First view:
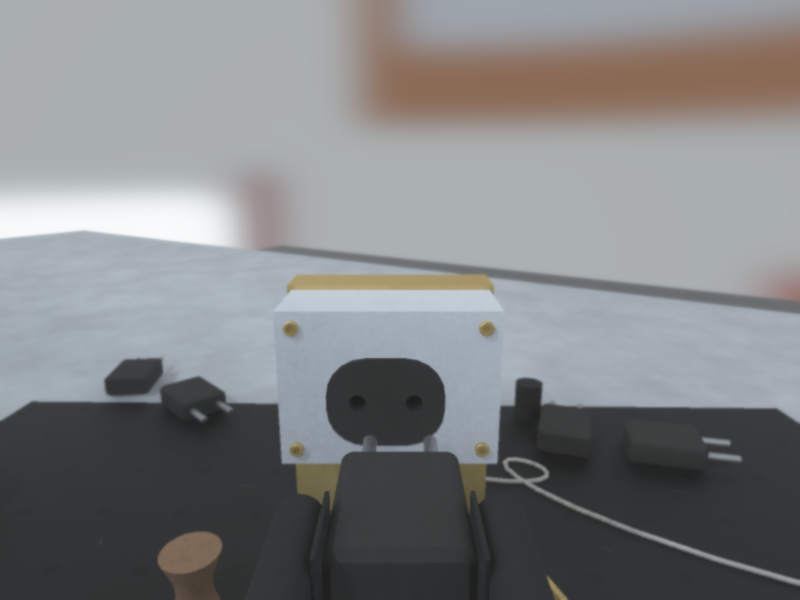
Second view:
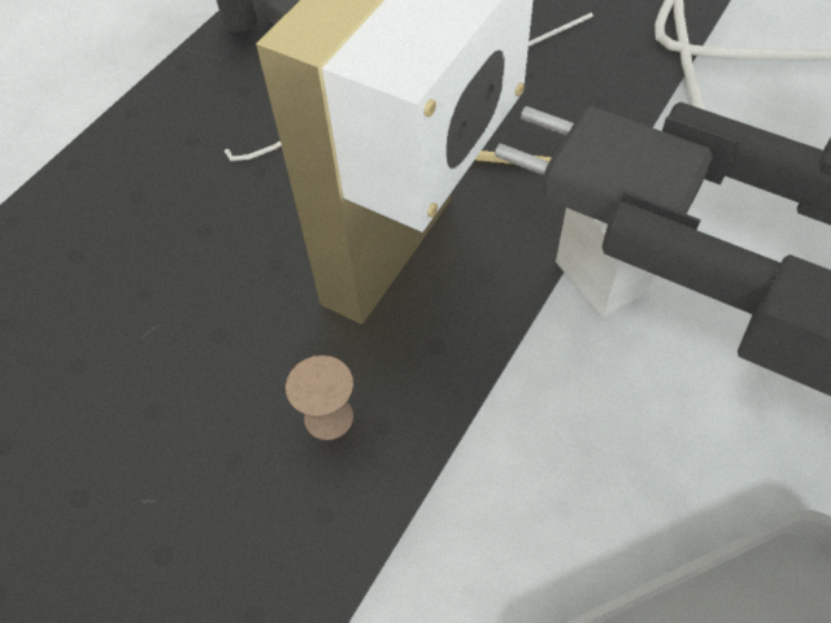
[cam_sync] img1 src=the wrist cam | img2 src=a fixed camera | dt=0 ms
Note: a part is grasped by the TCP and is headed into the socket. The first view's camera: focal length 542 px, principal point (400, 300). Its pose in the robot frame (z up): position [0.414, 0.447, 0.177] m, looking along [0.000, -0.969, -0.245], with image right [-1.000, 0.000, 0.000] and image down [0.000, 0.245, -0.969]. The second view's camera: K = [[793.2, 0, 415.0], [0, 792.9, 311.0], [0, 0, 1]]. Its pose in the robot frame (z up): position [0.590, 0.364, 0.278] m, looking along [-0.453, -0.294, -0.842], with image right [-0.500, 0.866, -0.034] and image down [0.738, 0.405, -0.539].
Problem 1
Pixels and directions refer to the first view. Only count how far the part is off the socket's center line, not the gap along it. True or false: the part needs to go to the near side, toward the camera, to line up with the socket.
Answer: True

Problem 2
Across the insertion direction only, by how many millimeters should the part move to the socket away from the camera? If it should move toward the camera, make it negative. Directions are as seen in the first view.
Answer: -8 mm

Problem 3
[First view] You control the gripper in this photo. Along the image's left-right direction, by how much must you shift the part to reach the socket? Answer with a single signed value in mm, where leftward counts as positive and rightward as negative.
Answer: +5 mm

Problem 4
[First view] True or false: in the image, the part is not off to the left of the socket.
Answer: True
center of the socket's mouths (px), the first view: (385, 403)
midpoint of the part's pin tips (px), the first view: (399, 440)
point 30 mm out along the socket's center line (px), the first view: (382, 449)
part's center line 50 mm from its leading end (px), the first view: (399, 549)
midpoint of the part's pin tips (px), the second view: (510, 130)
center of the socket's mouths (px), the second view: (476, 110)
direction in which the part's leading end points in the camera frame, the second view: [-0.87, -0.41, 0.29]
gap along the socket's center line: 10 mm
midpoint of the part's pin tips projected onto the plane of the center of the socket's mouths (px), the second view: (482, 120)
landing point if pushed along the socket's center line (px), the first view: (399, 425)
